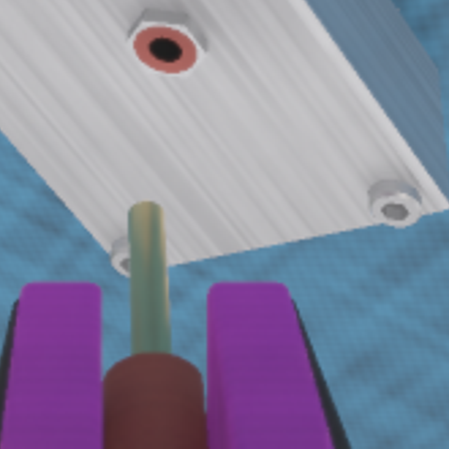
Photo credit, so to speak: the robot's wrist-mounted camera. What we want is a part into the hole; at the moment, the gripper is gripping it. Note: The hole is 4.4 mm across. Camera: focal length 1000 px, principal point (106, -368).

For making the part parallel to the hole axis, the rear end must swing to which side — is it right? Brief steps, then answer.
Tip at (145, 209)
20 mm back along its center line: (153, 408)
If it were straight, that would be at (108, 412)
The difference has a component of 44.3 px right
At about 11.06 px/mm, that's 44.3 / 11.06 = 4.0 mm
Its rear end leans asin(4.0 / 20) = 12° that way, so its tip points left
=> no
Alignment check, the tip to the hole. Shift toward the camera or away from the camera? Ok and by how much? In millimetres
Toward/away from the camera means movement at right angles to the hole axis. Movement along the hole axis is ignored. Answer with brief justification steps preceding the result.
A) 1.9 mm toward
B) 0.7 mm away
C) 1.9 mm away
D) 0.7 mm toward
Tip at (145, 209), hole at (165, 49)
Gap along the axis ≈ 19.9 mm
Pushed straight in, it lands at (173, 62)
Its miss has a component of 10.3 px away from the camera
Scale that way ≈ 5.47 px/mm
Offset = 10.3 / 5.47 = 1.9 mm
=> A
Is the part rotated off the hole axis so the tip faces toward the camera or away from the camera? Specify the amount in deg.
away, 6°
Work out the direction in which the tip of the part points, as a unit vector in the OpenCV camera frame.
[0.00, -0.38, 0.93]
